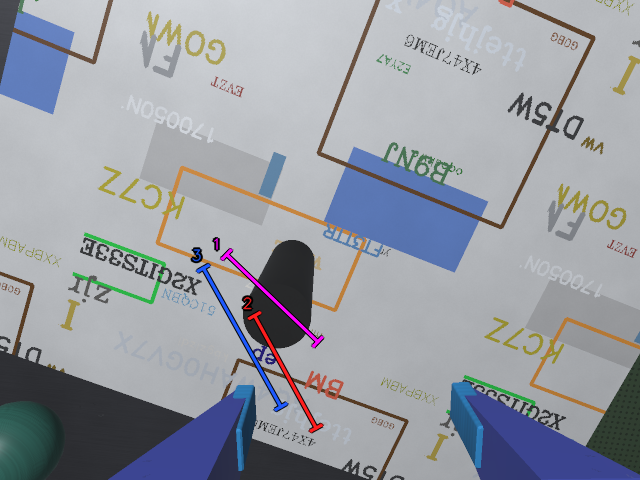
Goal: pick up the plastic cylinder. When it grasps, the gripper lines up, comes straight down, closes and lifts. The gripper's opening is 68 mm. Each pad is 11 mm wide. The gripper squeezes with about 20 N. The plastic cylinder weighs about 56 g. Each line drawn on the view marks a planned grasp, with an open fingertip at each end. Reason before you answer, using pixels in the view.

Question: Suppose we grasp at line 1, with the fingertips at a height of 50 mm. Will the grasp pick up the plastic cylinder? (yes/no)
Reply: Open fingertips: (226, 254) and (317, 341)
Way in: clear.
The fingers overlap it by 46 mm from their tips.
Width at the pads: 26 mm
Once gripped, the pads press on it about 20° from head-on.
Weight: about 56 g
Center of mass: (286, 283), 11 mm horizontally from the middle of where it's gripped
The pads can hold that.
Answer: yes
